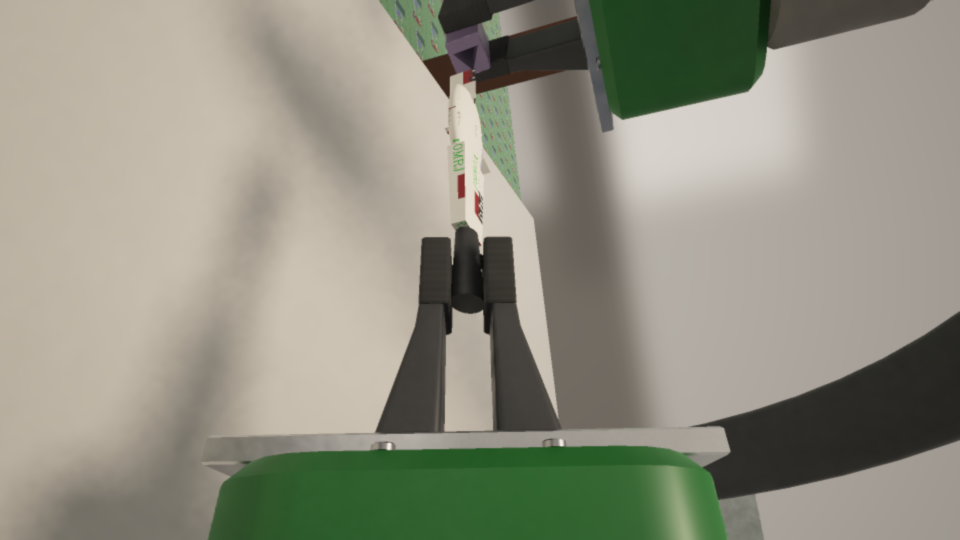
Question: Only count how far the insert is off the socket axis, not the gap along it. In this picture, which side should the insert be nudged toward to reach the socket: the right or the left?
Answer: It should be nudged toward the right.

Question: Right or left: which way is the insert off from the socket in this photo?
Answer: It's off to the left.

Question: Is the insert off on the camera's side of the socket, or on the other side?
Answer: the camera's side

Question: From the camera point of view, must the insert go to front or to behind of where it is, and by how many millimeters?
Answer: To behind, 1.6 mm

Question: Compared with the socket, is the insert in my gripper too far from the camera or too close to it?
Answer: It's too close to the camera.

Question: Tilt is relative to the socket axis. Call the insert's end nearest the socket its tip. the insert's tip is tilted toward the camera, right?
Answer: yes

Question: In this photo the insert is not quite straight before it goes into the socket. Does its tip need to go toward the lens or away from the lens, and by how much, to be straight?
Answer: Away from the lens, 8°

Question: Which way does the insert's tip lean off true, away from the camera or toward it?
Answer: Toward
